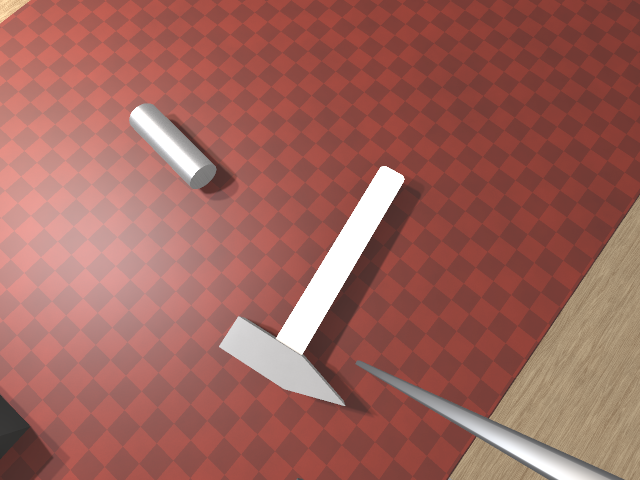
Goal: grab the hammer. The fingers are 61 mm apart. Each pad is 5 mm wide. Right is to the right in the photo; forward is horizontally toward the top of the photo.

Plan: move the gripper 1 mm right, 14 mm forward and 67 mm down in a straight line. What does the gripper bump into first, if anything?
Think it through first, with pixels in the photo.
Path of the gripper's tip: (329, 419) to (326, 376)
Height above the table: 98 mm to 31 mm
Nothing is in the way.
Answer: Nothing
